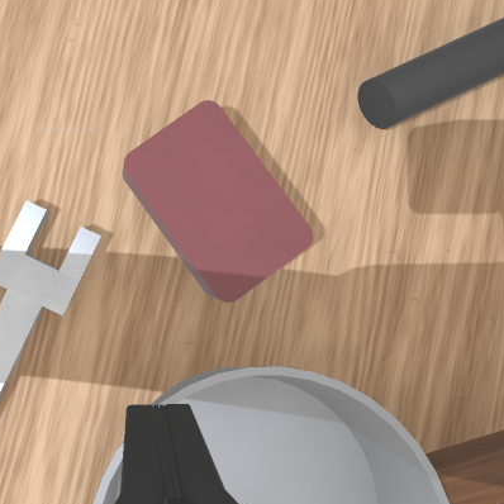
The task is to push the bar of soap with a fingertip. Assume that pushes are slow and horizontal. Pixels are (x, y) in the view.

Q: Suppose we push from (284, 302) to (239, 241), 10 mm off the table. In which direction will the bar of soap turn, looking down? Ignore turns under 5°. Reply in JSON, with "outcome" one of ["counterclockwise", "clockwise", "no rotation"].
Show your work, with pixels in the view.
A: In the view, it goes mostly up.
The center of mass is at (212, 202).
The push's line passes through the center of mass.
Pushing up, through the center of mass, slides it with almost no turn.
Answer: {"outcome": "no rotation"}
